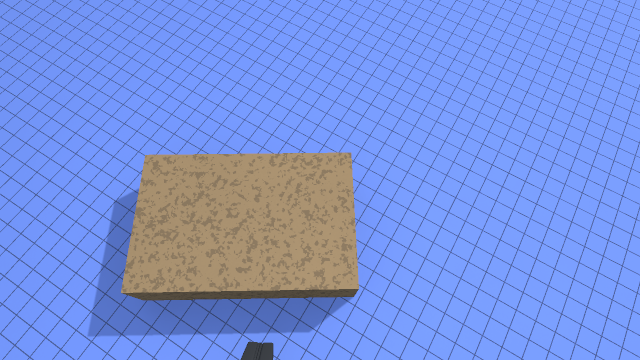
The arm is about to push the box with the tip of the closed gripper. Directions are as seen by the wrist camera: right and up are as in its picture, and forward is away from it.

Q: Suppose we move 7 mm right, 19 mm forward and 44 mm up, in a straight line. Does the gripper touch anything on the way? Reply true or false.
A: true
